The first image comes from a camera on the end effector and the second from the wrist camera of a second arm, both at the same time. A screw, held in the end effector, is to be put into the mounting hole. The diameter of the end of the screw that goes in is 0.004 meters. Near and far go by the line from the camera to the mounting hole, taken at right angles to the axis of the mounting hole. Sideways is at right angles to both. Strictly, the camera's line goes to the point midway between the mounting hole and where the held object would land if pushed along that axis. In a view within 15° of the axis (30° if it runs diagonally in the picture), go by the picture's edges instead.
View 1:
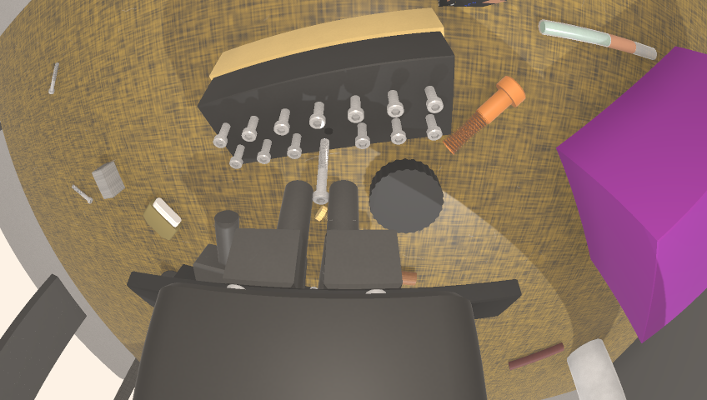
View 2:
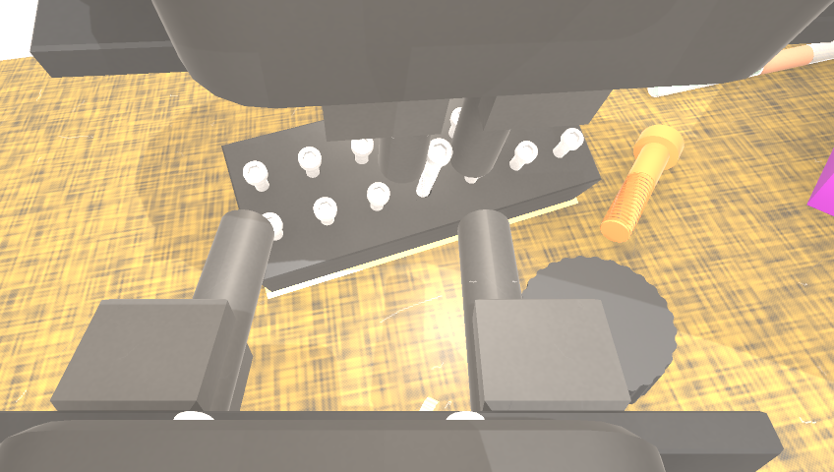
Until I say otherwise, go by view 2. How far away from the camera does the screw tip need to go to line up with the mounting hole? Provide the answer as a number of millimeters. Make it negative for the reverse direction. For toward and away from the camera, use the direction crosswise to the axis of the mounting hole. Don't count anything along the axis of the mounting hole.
2.1
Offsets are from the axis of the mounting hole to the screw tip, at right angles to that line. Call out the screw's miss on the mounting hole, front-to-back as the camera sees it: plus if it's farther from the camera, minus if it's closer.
-2.1 mm
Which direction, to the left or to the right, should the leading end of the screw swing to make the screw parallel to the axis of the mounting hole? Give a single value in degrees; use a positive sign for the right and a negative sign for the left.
0
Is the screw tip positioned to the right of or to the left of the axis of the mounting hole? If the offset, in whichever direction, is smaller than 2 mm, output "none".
none
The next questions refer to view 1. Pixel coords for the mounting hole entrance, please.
(328, 131)
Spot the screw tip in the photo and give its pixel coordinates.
(324, 141)
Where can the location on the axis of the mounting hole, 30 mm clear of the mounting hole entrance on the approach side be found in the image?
(324, 186)
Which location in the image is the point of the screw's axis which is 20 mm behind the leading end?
(322, 177)
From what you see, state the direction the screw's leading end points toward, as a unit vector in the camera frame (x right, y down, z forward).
[0.00, -0.83, 0.56]
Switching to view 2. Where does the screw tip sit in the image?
(422, 190)
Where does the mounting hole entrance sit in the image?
(424, 190)
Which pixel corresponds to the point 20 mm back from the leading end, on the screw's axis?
(432, 166)
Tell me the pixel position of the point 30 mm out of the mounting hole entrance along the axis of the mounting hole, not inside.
(441, 152)
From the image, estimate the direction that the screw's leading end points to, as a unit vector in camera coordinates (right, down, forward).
[-0.12, 0.22, 0.97]
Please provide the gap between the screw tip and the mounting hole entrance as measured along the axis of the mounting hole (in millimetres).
4.7
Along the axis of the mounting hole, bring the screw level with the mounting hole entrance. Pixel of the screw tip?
(420, 195)
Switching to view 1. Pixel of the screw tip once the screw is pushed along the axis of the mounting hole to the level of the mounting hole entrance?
(325, 133)
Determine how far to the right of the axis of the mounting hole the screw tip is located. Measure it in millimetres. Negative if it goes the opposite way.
-1.3
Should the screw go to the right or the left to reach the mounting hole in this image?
The right
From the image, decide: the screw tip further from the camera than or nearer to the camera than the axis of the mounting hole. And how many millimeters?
1.7 mm further
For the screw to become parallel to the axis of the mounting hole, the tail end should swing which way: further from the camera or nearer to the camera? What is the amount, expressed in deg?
0 deg
